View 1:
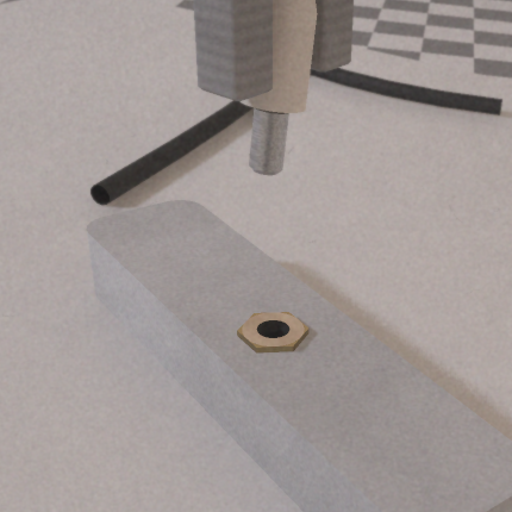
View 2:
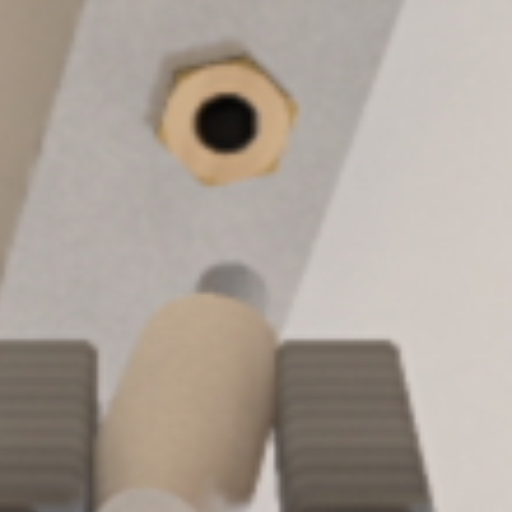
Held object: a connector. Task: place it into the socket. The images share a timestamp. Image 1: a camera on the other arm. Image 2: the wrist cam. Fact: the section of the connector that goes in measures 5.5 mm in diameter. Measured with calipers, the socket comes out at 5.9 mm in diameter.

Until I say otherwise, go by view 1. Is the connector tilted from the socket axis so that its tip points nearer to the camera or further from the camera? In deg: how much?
8° nearer
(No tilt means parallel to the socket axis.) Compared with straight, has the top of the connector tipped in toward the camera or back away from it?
It has tipped 8 degrees back away from the camera.
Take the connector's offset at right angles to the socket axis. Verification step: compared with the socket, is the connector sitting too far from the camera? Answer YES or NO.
YES
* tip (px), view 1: [265, 171]
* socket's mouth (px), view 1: [273, 329]
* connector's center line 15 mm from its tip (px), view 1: [275, 78]
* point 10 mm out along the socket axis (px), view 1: [273, 281]
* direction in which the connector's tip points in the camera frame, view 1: [-0.18, 0.90, 0.41]
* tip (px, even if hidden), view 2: [233, 291]
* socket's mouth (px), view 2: [226, 123]
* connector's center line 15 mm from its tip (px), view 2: [200, 390]
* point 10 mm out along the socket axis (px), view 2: [228, 167]
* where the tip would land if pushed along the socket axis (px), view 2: [225, 139]
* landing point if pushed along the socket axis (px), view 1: [267, 326]
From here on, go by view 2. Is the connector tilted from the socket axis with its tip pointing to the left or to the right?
right
